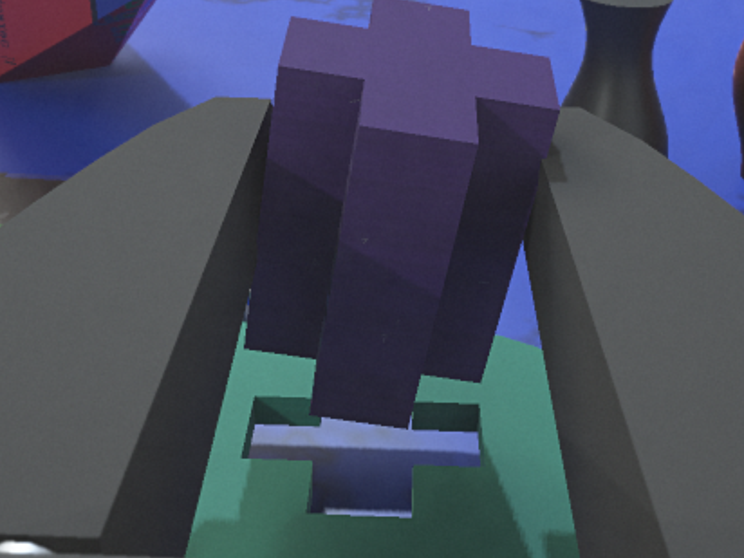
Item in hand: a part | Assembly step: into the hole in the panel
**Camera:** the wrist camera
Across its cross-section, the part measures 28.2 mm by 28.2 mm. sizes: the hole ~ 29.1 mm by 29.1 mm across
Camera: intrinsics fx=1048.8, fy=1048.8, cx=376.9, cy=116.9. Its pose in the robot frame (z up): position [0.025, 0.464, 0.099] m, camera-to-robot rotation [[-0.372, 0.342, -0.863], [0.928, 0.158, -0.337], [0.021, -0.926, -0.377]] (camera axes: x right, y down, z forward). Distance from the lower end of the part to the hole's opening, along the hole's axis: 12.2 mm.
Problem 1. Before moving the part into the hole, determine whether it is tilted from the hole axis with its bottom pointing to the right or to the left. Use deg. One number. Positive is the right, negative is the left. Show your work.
Bottom at (365, 333)
30 mm back along its center line: (406, 128)
If it were straight, that would be at (369, 104)
The difference has a component of 36.8 px to the right
At about 9.16 px/mm, that's 36.8 / 9.16 = 4.0 mm
Its top leans asin(4.0 / 30) = 8° that way, so its bottom points to the left
Final answer: -8

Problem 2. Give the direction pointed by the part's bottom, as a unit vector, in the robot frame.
[-0.11, -0.19, -0.98]

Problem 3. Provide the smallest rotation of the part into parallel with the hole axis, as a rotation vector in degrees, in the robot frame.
[11, -6, 0]

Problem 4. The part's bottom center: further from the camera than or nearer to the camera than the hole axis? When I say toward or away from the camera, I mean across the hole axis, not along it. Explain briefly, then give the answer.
Bottom at (365, 333), hole at (364, 430)
Gap along the axis ≈ 12.2 mm
Pushed straight in, it lands at (363, 415)
Its miss has a component of 14.5 px further from the camera
Scale that way ≈ 5.17 px/mm
Offset = 14.5 / 5.17 = 2.8 mm
Final answer: further

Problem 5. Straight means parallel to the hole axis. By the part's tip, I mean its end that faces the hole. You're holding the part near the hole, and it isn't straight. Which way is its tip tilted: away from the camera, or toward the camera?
away

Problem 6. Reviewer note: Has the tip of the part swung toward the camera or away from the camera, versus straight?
The tip has swung 10° away from the camera.

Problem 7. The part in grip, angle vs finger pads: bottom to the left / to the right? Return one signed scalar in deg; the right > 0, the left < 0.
-8

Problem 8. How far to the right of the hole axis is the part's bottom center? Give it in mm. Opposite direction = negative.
-0.2

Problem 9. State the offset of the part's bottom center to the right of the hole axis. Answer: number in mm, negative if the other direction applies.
-0.2

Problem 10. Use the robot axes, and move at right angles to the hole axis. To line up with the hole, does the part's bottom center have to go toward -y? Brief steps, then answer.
Move to the right ≈ 0.2 mm, along [-0.37, 0.93, 0.00]
Move further from the camera ≈ -2.8 mm, along [-0.93, -0.37, 0.00]
y: 0.2 × 0.93 + -2.8 × -0.37 = 1.2 mm
Final answer: no

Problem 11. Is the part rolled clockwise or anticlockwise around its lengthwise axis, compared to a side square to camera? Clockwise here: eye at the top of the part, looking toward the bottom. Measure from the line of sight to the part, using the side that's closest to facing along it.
anticlockwise

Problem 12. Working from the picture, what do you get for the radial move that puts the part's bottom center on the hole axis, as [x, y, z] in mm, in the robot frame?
[2.5, 1.2, 0.0]
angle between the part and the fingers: 81 degrees
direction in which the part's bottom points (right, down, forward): [-0.15, 0.84, 0.52]
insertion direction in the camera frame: [-0.02, 0.93, 0.38]
